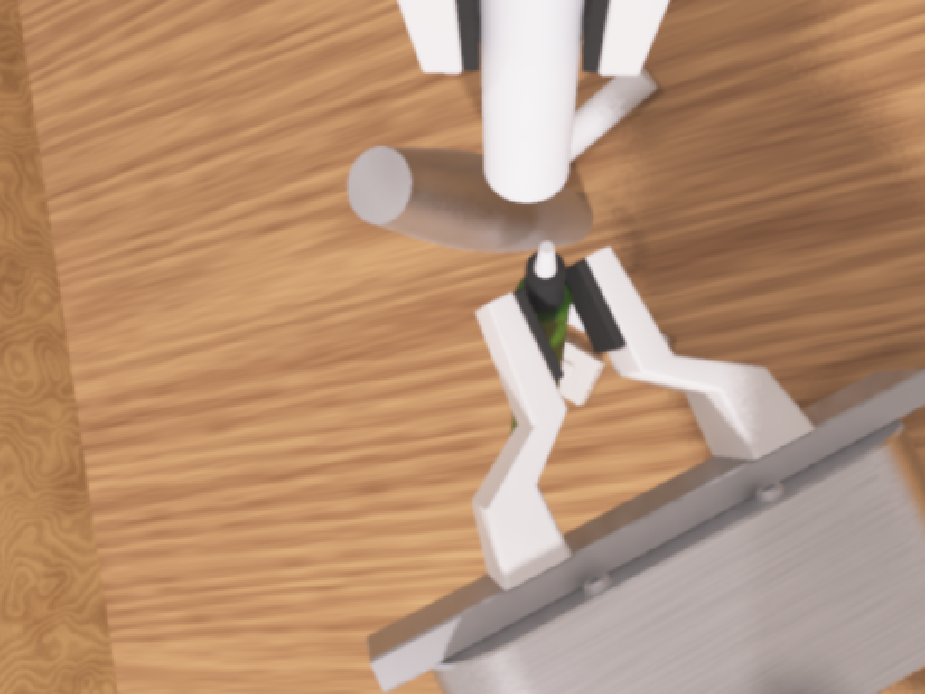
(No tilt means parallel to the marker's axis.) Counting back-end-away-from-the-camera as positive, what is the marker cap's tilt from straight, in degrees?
3 degrees

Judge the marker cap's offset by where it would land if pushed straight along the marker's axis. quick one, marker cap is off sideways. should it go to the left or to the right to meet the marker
to the right
